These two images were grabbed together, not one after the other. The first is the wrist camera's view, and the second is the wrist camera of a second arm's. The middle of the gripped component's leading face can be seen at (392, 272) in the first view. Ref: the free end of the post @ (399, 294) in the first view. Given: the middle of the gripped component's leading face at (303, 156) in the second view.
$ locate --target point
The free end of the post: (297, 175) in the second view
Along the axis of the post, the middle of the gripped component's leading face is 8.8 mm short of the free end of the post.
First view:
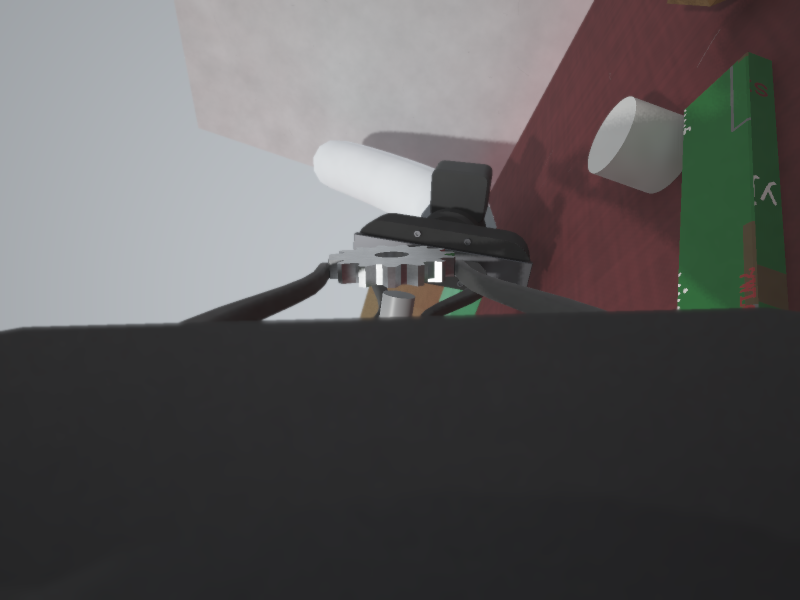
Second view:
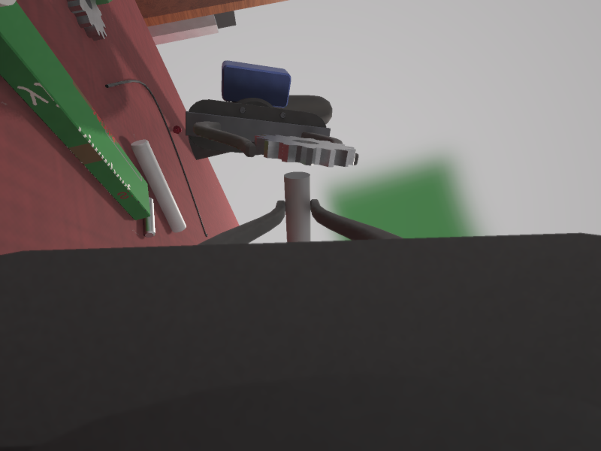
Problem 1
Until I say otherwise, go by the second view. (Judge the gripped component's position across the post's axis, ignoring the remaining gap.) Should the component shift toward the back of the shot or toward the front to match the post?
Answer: Toward the front
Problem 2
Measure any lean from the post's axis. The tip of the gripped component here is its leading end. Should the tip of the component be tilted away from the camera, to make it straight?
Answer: Yes
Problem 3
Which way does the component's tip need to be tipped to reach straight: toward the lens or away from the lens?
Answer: Away from the lens, by 4.9°.
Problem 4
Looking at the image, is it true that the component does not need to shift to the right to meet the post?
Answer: Yes
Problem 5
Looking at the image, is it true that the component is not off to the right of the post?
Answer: No
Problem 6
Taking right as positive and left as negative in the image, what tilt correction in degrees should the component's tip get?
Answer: 8.4°
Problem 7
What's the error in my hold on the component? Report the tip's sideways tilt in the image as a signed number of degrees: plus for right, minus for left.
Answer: -8.4°
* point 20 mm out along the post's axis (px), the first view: (406, 246)
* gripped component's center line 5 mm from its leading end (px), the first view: (391, 260)
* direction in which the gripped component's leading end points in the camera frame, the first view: [0.02, 0.96, 0.27]
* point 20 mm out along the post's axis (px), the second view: (295, 135)
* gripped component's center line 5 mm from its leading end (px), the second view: (304, 146)
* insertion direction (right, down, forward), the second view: [0.02, 0.90, 0.43]
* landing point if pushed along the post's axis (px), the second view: (304, 173)
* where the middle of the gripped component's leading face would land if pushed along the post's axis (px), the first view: (389, 293)
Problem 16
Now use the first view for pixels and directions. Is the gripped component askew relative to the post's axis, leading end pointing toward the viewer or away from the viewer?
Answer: away
